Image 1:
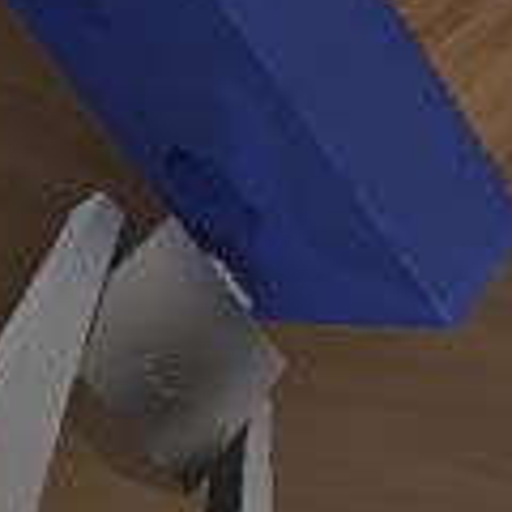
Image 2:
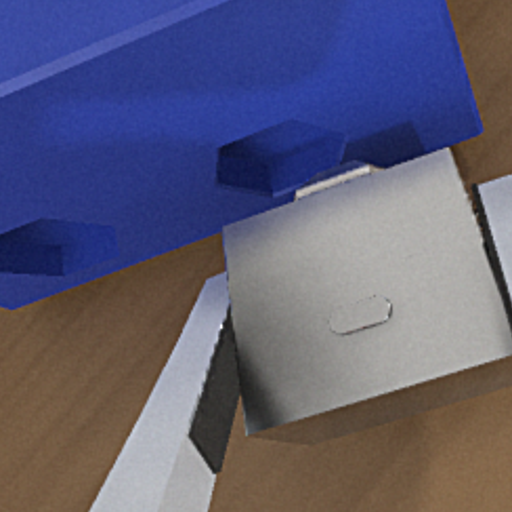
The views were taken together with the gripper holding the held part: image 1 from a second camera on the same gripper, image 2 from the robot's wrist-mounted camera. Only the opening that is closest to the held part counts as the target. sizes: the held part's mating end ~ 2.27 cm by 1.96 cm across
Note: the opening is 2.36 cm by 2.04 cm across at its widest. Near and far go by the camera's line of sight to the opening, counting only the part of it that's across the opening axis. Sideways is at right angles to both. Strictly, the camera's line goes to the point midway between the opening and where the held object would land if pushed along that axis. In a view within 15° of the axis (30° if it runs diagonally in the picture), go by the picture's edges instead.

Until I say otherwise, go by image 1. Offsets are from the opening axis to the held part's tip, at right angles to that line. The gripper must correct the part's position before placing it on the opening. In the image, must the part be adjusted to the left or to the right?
To the left

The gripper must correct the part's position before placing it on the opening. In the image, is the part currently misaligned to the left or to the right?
To the right

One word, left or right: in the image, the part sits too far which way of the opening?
right

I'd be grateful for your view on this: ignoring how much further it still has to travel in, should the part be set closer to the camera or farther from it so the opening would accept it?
closer
